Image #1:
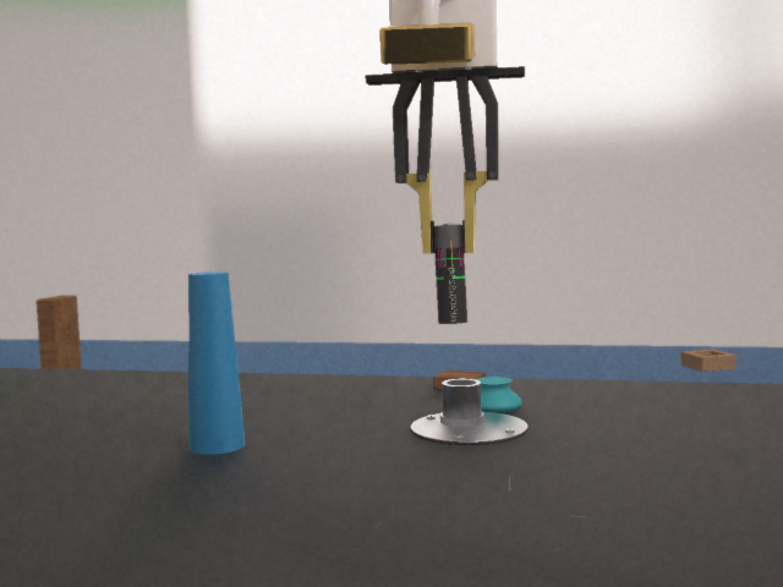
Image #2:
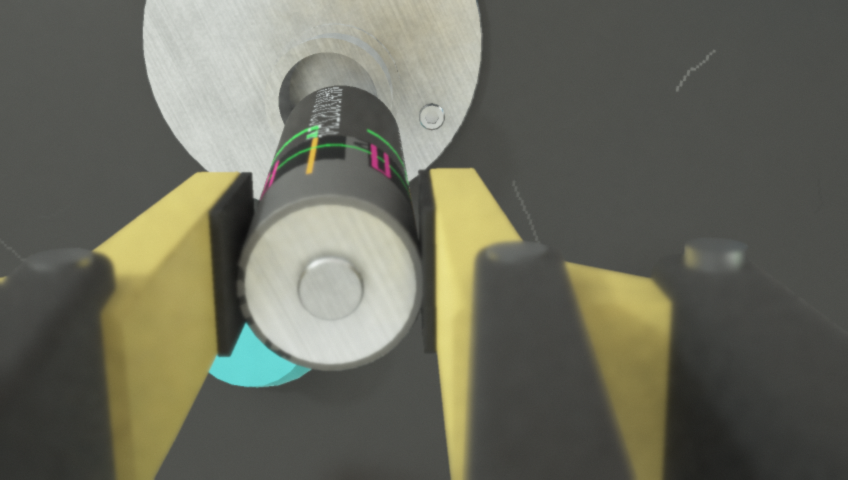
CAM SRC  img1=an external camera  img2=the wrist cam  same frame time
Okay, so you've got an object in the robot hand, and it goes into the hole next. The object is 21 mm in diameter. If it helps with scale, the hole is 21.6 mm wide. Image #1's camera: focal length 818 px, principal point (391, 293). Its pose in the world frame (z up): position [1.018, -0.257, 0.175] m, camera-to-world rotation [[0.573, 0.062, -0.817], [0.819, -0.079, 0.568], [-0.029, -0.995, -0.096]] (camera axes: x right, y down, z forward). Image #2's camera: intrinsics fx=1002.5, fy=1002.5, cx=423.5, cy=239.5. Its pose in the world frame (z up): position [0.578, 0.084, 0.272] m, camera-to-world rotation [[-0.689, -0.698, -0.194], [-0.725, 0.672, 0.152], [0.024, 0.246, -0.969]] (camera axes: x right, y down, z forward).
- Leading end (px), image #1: (453, 323)
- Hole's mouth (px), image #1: (461, 382)
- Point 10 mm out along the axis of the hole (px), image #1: (461, 368)
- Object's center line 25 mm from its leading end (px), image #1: (451, 288)
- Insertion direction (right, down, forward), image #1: [0.03, 0.99, 0.10]
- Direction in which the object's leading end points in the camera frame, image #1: [0.05, 1.00, 0.02]
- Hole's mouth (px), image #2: (328, 102)
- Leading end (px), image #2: (341, 144)
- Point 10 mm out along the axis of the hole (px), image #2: (325, 108)
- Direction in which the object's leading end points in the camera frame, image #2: [-0.06, -0.32, 0.95]
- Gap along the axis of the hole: 42.7 mm
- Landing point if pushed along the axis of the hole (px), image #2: (352, 114)
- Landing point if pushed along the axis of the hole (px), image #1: (454, 381)
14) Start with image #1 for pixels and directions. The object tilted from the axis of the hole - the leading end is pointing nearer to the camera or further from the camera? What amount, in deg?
4.4° nearer
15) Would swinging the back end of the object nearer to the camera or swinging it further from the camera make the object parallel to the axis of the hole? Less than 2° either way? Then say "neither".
Nearer
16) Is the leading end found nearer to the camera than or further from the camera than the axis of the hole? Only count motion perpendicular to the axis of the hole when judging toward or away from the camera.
Further
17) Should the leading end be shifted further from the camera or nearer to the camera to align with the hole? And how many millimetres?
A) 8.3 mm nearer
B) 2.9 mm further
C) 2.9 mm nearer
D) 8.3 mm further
C
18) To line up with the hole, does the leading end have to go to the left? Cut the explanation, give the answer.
No
